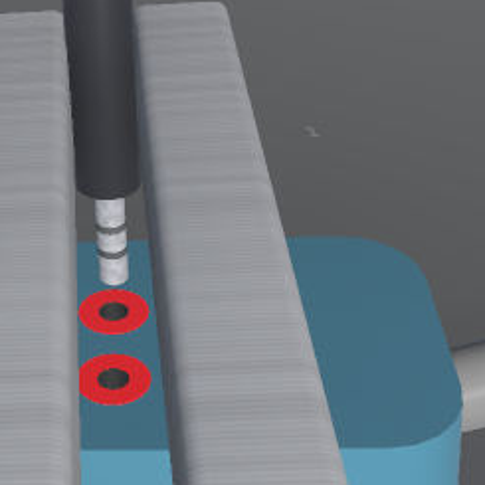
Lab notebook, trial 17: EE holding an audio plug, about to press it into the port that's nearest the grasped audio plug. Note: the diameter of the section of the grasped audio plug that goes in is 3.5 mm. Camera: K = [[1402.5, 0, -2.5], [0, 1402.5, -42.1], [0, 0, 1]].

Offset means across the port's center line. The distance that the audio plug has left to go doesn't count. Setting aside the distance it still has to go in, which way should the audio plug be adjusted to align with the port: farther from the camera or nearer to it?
Farther

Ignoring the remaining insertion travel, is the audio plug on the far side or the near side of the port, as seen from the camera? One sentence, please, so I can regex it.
It is on the near side.
